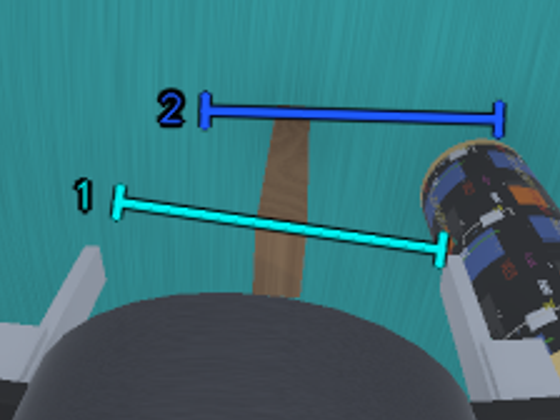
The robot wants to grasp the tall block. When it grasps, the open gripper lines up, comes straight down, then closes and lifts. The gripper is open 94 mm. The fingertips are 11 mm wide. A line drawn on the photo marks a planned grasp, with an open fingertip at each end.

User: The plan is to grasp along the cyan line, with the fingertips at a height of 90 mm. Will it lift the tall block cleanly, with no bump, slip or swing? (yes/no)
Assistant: yes
